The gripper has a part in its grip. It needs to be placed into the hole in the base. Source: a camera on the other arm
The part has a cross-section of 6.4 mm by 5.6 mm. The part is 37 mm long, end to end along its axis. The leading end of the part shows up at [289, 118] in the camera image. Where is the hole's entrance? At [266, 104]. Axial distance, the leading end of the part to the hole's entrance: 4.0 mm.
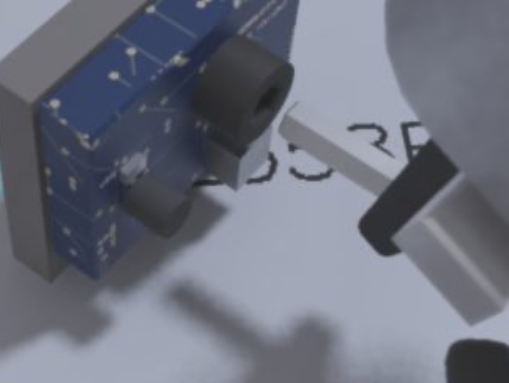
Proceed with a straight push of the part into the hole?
Yes. It's lined up and straight, so guide it straight in.
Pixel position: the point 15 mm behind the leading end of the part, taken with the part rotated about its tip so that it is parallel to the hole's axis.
[373, 171]
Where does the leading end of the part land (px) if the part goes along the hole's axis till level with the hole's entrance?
[266, 104]
